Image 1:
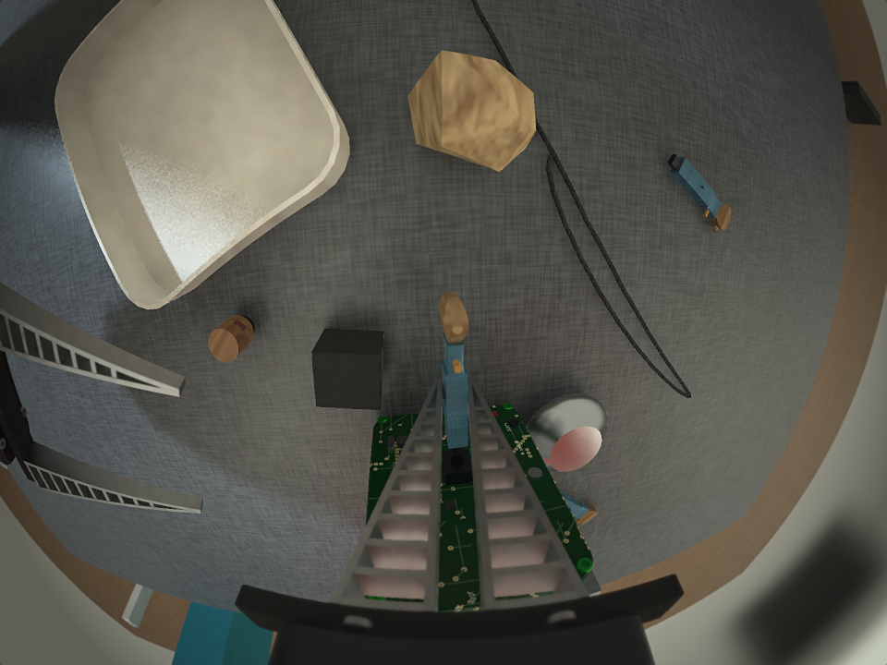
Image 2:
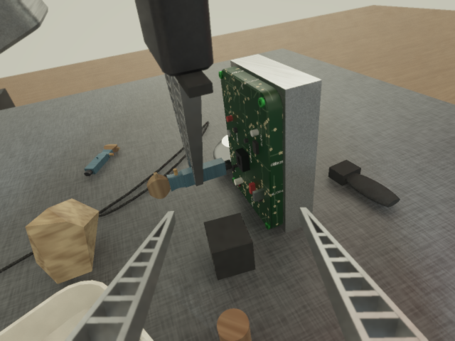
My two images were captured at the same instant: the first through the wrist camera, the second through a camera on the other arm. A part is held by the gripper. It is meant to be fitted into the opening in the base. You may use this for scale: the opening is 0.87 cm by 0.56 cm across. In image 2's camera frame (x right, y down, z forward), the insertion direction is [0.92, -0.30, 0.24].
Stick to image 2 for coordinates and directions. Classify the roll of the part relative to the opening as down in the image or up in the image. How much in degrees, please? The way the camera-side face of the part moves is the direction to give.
0°
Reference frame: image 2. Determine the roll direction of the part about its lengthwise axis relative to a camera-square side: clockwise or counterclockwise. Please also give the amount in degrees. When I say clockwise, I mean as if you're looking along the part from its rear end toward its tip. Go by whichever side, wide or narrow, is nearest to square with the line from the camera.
Unclear from this view: somewhere between 68° clockwise and 22° clockwise. I'd look again from closer, or from another side.
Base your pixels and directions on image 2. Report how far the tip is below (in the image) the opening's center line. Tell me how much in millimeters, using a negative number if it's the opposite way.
0.1
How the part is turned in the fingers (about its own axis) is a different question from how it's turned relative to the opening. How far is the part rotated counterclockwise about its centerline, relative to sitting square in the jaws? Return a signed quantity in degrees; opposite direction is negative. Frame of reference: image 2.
7
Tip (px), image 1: (456, 448)
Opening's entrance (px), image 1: (456, 461)
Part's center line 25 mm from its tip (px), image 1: (455, 400)
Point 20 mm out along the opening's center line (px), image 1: (455, 426)
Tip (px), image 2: (230, 163)
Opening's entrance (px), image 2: (238, 161)
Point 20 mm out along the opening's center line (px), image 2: (216, 168)
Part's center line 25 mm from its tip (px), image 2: (201, 173)
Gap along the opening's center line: 7.6 mm
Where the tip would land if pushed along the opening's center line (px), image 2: (238, 161)
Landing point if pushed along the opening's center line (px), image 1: (456, 461)
